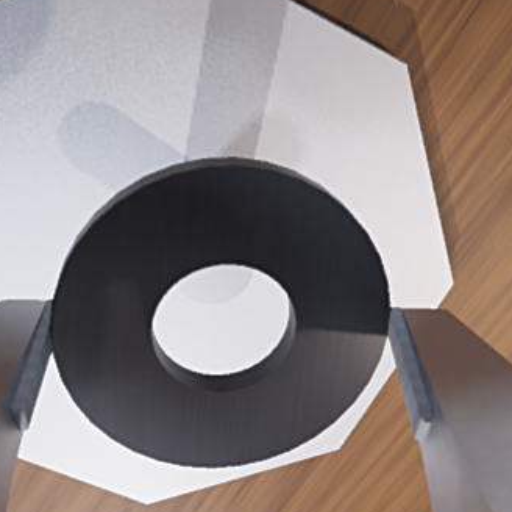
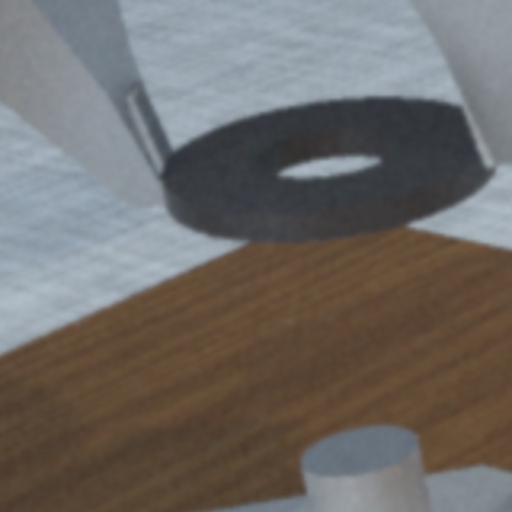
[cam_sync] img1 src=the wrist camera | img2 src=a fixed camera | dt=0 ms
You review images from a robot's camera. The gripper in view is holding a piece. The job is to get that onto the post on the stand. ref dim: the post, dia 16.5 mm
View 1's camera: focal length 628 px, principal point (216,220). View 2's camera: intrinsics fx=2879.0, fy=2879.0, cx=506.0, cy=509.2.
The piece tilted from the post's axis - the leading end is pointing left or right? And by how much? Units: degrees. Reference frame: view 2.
4° left
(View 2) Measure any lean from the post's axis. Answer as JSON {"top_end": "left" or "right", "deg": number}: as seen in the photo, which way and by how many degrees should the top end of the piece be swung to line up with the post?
{"top_end": "left", "deg": 4}
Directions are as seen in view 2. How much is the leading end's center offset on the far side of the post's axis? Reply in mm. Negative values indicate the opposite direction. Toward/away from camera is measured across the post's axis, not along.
9
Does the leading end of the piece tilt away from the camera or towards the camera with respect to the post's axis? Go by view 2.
Away
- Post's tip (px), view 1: (212,267)
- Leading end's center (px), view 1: (221,315)
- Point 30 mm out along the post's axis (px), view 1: (218,349)
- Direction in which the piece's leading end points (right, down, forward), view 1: [-0.10, -0.35, 0.93]
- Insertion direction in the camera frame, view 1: [-0.03, -0.35, 0.94]
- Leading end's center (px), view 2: (331,181)
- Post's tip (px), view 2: (359,451)
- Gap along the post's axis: 36 mm
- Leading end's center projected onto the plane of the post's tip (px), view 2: (382,422)
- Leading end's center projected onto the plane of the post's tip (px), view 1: (213,222)
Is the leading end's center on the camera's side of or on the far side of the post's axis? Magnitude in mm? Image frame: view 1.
9 mm to the camera's side
